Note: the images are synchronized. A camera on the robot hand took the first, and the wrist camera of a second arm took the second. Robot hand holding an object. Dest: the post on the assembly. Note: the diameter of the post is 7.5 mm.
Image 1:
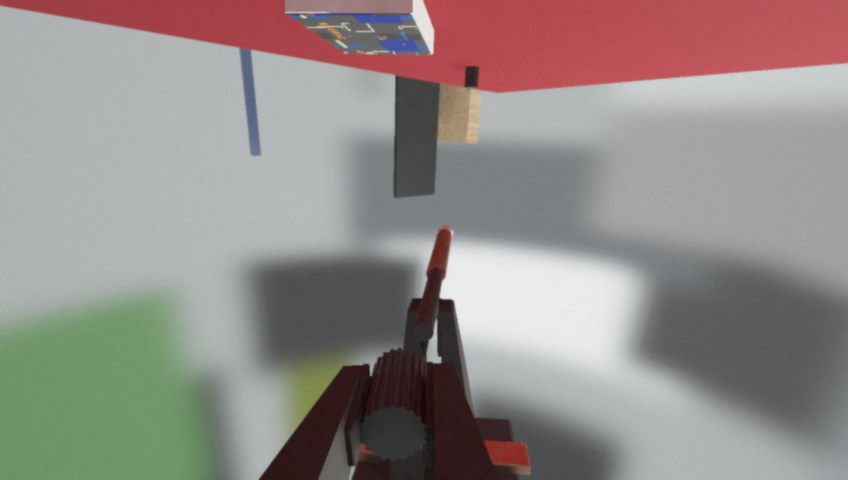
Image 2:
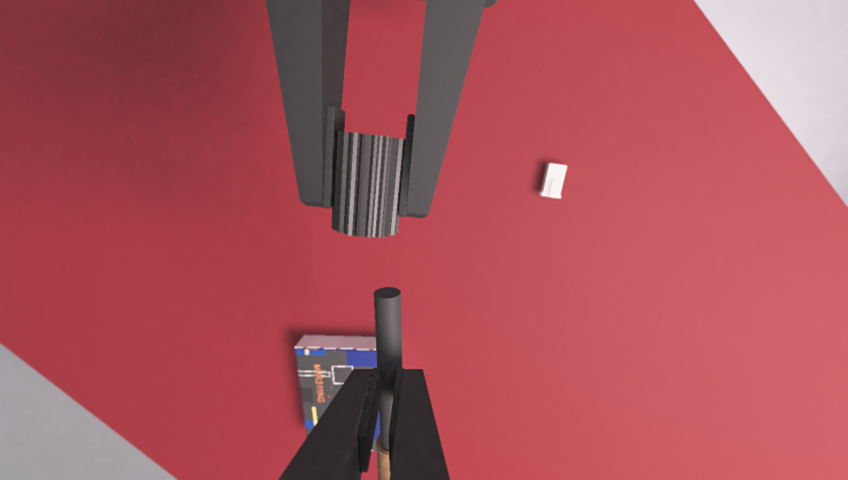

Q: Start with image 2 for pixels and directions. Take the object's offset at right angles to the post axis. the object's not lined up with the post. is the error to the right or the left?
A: to the left

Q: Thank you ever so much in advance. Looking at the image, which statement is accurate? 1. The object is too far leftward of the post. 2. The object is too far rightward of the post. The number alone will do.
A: 1

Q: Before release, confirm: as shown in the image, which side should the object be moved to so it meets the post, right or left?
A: Right

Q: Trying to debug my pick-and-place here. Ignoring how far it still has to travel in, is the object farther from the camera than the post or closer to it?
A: Closer

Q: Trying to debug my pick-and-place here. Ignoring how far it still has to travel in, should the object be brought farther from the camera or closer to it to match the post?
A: Farther

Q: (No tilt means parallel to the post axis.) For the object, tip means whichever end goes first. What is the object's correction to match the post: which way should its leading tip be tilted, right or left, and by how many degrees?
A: Right, 7 degrees

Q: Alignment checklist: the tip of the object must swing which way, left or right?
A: right
